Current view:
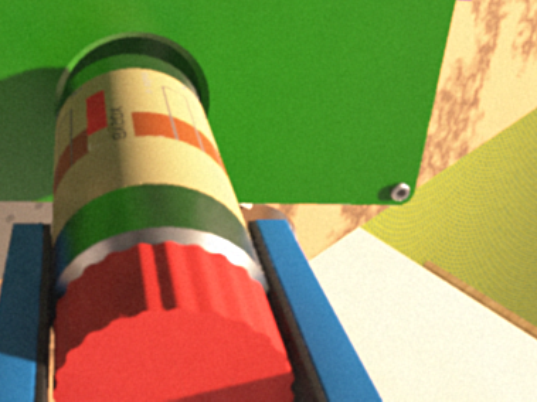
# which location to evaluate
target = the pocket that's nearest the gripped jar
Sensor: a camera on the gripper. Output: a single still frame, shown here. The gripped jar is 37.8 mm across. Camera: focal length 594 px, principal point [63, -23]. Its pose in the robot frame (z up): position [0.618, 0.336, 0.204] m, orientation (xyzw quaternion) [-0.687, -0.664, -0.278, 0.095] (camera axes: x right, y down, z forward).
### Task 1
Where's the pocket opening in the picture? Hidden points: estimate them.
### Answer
[132, 105]

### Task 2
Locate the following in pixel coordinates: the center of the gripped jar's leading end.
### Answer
[127, 113]

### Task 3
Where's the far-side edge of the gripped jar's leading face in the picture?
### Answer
[143, 163]

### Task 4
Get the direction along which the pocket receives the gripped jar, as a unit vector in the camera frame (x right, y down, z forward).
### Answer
[-0.04, -0.26, 0.97]

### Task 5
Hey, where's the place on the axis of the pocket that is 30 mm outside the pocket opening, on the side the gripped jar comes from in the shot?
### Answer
[151, 167]

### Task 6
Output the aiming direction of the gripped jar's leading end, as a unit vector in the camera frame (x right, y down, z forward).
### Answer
[0.01, -0.35, 0.94]

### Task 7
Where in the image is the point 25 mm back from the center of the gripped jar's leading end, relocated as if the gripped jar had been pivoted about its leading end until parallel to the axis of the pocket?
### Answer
[142, 166]

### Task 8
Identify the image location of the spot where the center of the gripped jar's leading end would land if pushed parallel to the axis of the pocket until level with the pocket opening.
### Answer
[125, 105]

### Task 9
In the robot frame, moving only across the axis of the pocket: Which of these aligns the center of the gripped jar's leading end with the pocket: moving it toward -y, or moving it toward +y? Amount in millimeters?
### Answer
2 mm +y

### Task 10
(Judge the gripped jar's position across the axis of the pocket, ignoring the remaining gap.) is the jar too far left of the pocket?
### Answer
yes

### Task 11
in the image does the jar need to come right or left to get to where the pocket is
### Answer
right

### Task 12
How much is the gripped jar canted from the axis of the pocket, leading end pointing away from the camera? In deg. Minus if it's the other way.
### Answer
-4.8

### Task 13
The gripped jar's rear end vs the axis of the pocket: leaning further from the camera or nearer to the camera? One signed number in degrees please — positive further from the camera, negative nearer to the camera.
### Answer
4.8

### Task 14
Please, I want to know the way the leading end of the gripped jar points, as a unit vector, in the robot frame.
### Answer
[-0.10, 0.51, -0.85]

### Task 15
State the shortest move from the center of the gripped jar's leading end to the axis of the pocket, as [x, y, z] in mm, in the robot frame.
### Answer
[-0.2, 1.7, 0.9]

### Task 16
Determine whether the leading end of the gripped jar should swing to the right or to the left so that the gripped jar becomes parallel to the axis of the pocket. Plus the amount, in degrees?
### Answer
4.2 degrees left

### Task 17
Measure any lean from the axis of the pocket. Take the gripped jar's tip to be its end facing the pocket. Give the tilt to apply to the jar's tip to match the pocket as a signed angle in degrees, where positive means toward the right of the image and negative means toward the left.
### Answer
-4.2°
